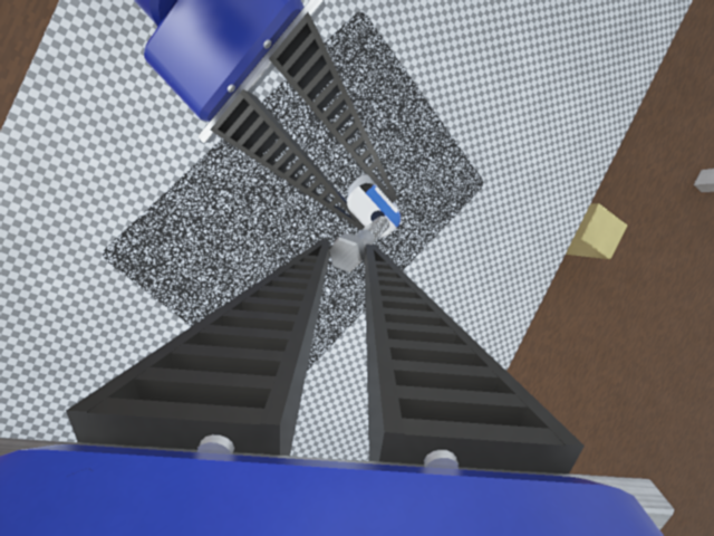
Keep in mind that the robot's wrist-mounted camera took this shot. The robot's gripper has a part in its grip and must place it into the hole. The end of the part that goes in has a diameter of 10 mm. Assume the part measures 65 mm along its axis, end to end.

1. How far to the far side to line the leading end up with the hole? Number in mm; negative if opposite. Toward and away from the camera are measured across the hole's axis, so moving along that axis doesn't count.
-2
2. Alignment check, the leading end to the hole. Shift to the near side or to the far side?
Near side
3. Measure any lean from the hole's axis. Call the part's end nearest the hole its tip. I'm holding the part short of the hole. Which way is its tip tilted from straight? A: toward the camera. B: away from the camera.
B
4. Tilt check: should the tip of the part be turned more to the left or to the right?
left
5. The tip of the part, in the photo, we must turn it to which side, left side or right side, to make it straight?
left
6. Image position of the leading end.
(382, 223)
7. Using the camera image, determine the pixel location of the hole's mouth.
(378, 217)
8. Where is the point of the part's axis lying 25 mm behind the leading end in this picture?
(370, 233)
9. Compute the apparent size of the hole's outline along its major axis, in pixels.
15
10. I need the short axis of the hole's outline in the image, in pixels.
15
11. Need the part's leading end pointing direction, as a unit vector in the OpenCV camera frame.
[0.35, -0.37, 0.86]
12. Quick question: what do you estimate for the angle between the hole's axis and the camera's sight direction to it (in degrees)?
15
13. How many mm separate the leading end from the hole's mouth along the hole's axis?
Unclear from nearly end-on: roughly 2 to 25 mm. A side view would settle it.
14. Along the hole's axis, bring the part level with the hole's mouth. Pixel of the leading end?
(381, 219)
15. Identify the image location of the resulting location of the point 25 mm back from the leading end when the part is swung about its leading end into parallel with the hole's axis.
(385, 235)
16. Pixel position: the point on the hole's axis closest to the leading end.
(379, 222)
